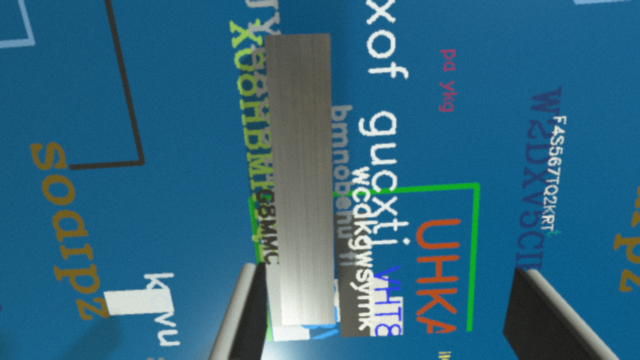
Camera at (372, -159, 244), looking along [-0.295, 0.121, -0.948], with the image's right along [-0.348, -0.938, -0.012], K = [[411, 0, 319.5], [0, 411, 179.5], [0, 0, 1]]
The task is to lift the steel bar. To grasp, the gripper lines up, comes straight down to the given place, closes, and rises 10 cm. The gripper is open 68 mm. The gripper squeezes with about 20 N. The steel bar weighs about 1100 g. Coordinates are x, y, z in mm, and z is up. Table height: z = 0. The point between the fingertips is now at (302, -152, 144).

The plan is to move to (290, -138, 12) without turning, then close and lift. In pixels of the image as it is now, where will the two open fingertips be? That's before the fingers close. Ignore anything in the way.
(282, 190) and (395, 192)

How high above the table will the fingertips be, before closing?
12 mm

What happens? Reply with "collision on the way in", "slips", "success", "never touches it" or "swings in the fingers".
collision on the way in

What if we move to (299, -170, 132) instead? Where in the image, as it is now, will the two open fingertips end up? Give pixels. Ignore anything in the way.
(328, 263) and (551, 268)

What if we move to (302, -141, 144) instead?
(232, 306) and (470, 311)
